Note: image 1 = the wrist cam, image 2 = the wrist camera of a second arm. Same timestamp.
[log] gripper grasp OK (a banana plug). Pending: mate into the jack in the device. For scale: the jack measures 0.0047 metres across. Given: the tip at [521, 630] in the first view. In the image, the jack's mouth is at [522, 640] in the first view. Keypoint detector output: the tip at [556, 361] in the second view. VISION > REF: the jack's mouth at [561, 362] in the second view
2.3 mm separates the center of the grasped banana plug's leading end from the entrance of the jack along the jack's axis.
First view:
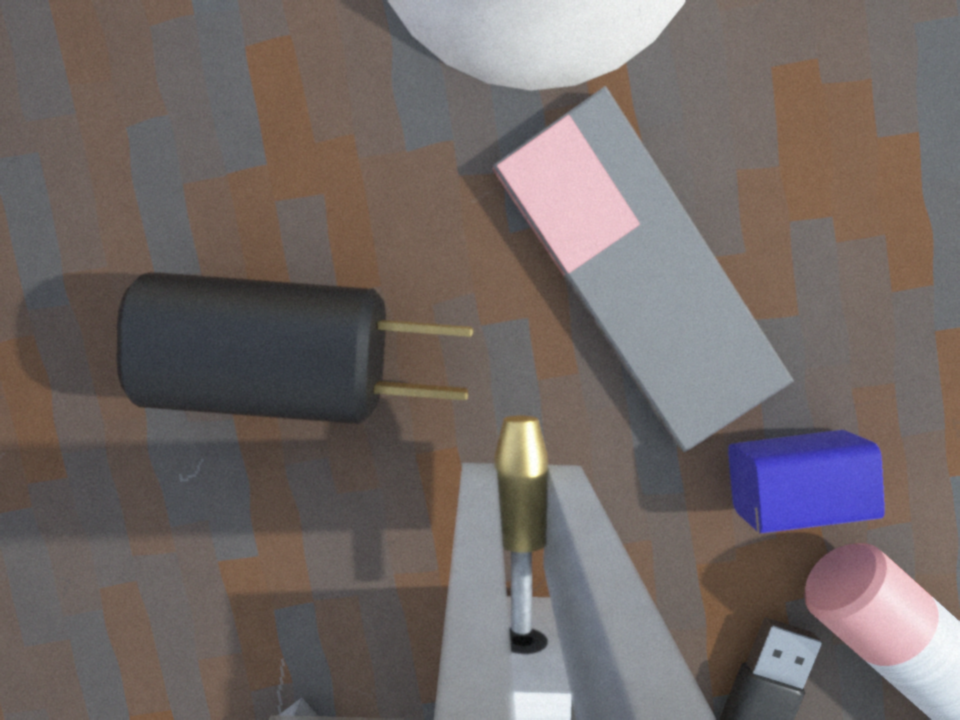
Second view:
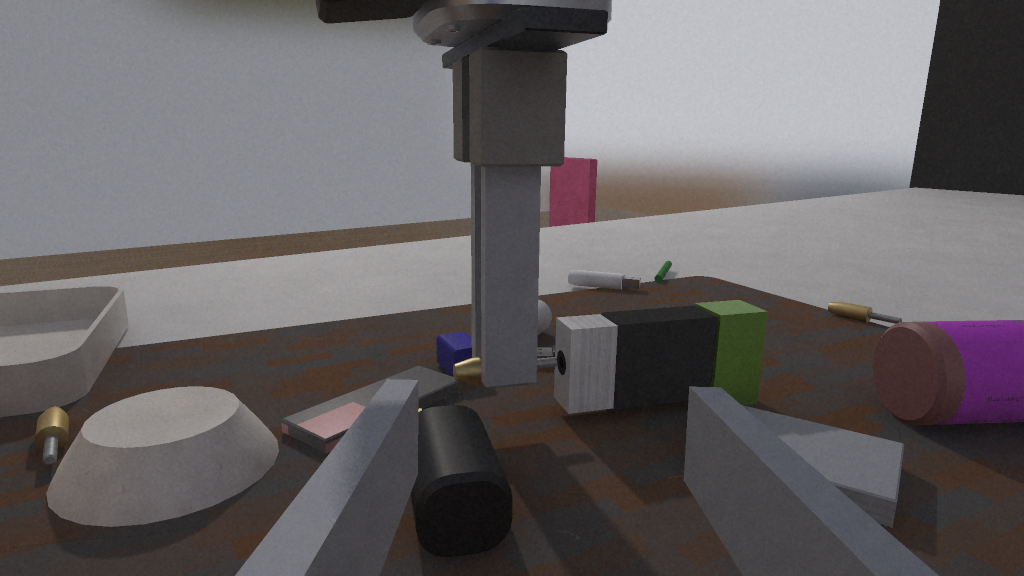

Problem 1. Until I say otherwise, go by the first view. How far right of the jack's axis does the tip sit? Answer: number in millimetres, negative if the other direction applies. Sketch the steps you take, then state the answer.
Tip at [521, 630], jack at [522, 640]
Gap along the axis ≈ 2.3 mm
Pushed straight in, it lands at [521, 642]
Its miss has a component of 0.9 px left
Scale that way ≈ 5.15 px/mm
Offset = 0.9 / 5.15 = 0.2 mm
Final answer: -0.2
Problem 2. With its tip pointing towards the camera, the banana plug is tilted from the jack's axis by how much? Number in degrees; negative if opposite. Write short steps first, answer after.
Tip at [521, 630]
30 mm back along its center line: [521, 480]
If it were straight, that would be at [526, 480]
The difference has a component of 0.3 px closer to the camera
At about 1.55 px/mm, that's 0.3 / 1.55 = 0.2 mm
Its back end leans asin(0.2 / 30) = 0° that way
Final answer: 0
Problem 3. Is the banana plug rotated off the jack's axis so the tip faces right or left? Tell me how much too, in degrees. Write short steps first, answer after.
Tip at [521, 630]
30 mm back along its center line: [521, 480]
If it were straight, that would be at [526, 480]
The difference has a component of 5.5 px left
At about 5.33 px/mm, that's 5.5 / 5.33 = 1.0 mm
Its back end leans asin(1.0 / 30) = 2° that way, so its tip points right
Final answer: right, 2°
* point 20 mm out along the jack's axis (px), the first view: [525, 541]
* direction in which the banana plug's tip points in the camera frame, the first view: [0.01, 0.99, 0.13]
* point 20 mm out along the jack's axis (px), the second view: [514, 367]
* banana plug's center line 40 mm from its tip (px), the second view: [459, 372]
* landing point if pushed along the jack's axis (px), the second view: [561, 361]
